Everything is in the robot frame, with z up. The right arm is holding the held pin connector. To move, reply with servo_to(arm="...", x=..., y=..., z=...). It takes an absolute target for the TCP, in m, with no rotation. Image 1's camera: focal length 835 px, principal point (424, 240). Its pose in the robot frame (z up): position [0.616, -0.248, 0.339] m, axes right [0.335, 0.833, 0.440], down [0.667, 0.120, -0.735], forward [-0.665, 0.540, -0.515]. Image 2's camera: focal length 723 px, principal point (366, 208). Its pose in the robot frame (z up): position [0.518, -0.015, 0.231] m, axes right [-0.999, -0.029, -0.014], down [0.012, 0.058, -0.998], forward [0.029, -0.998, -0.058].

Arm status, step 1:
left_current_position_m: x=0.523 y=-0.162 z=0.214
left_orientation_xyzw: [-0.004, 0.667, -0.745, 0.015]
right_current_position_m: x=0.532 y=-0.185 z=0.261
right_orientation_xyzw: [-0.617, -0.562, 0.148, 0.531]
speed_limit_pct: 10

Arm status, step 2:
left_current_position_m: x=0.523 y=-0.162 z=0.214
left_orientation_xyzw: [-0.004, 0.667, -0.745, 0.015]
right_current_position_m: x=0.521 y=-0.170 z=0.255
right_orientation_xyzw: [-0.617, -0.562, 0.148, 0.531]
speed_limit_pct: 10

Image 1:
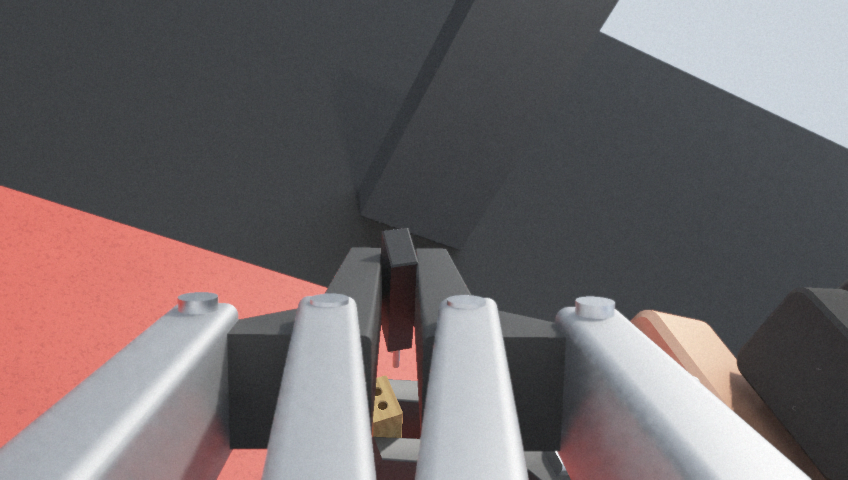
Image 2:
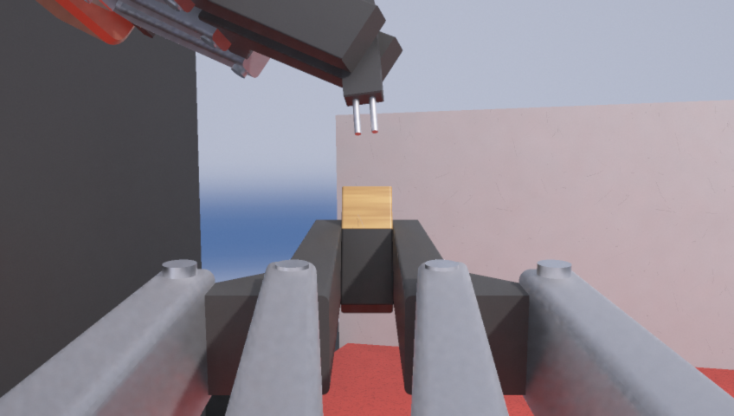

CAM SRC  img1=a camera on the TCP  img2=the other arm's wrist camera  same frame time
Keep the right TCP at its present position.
servo_to(arm="right", x=0.521, y=-0.170, z=0.255)
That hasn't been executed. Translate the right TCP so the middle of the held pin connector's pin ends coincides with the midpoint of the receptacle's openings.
servo_to(arm="right", x=0.521, y=-0.167, z=0.243)
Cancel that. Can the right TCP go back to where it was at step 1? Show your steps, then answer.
Now at x=0.521 y=-0.170 z=0.255
Move by x=0.011 y=-0.015 z=0.006
x: 0.521 + 0.011 = 0.532
y: -0.170 - 0.015 = -0.185
z: 0.255 + 0.006 = 0.261
Answer: servo_to(arm="right", x=0.532, y=-0.185, z=0.261)
